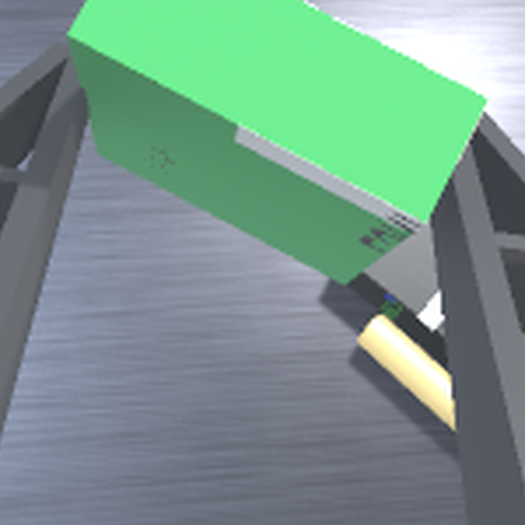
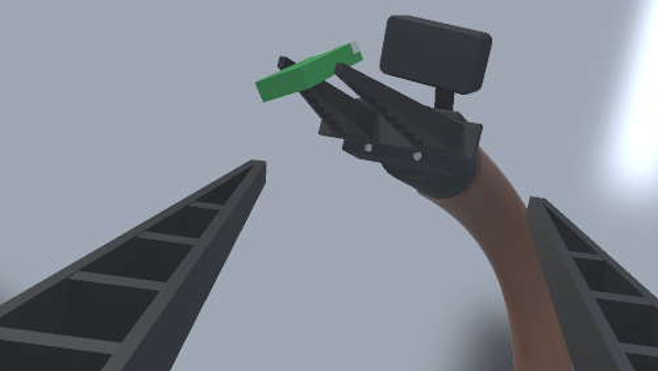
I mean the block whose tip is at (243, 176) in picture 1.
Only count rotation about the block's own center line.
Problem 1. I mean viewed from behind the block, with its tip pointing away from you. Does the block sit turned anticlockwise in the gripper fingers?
no

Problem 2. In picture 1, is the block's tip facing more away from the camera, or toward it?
away

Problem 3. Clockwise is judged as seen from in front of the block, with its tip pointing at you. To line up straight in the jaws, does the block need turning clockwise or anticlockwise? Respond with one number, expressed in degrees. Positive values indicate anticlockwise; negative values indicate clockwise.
-21

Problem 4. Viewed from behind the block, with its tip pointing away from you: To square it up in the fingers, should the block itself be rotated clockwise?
no

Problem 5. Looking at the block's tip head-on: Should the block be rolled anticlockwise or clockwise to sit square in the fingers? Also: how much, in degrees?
clockwise, 21°
